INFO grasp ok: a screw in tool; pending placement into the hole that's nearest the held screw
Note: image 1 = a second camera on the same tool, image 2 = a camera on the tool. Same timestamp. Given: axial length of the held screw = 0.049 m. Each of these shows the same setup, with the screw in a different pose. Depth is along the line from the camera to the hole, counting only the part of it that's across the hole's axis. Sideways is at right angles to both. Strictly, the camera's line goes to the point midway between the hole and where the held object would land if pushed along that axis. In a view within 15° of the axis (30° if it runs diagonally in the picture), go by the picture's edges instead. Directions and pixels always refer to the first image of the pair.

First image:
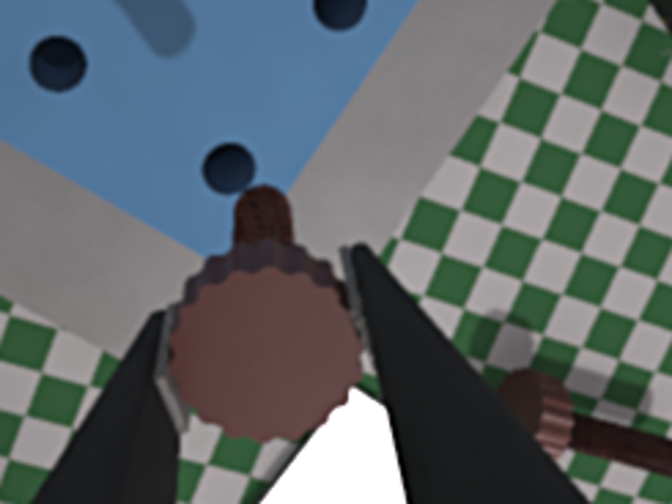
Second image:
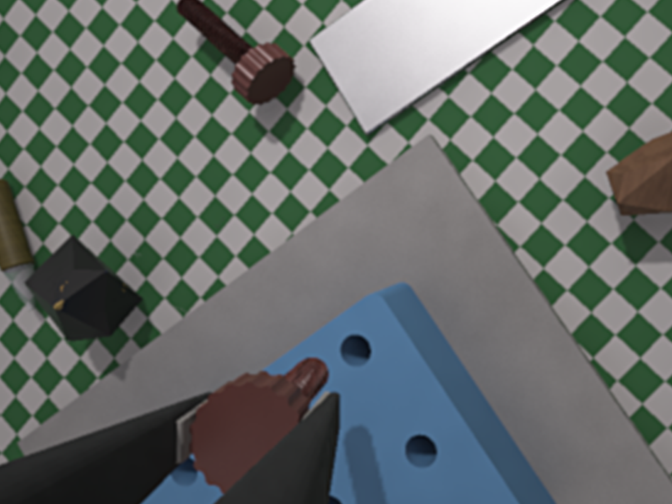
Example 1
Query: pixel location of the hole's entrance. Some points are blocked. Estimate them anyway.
(229, 169)

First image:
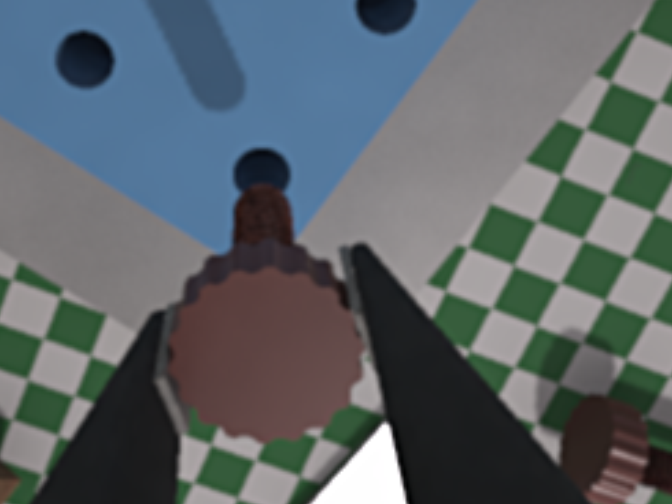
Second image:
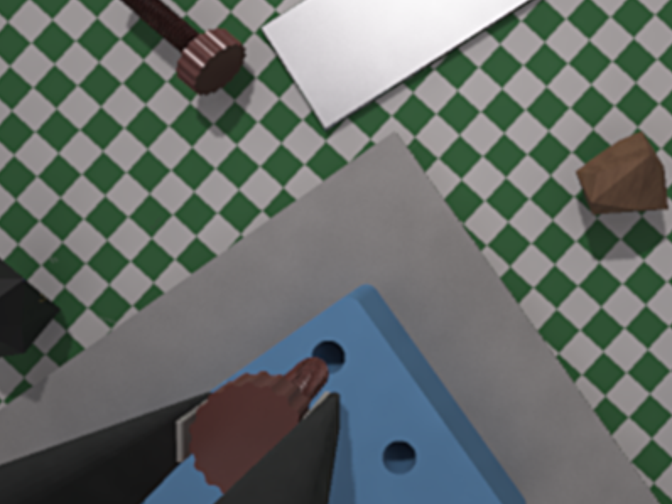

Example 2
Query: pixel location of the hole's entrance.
(261, 175)

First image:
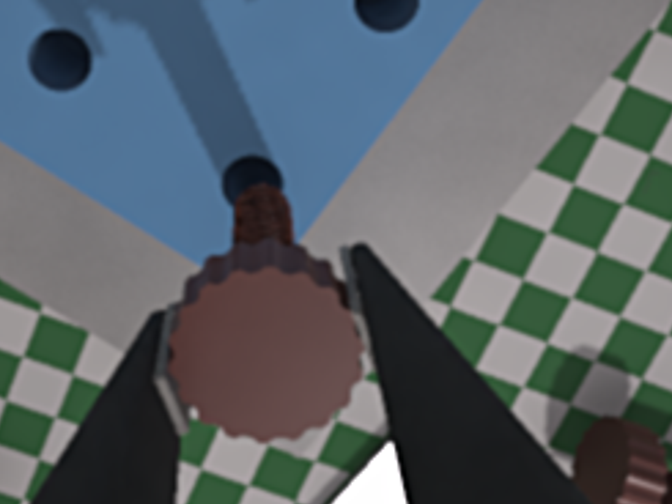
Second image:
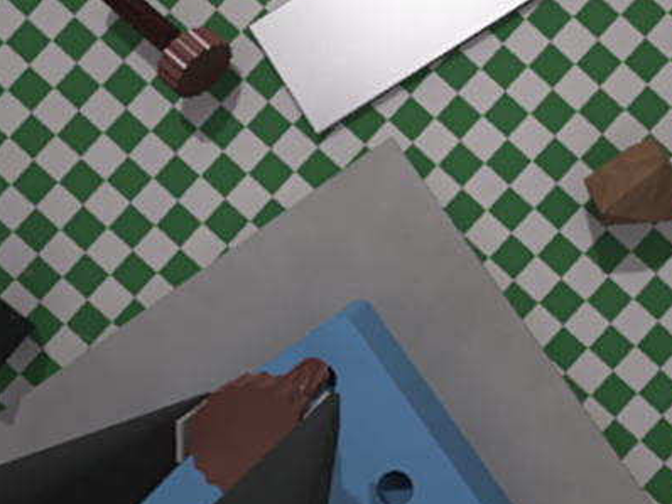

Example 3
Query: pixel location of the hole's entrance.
(252, 184)
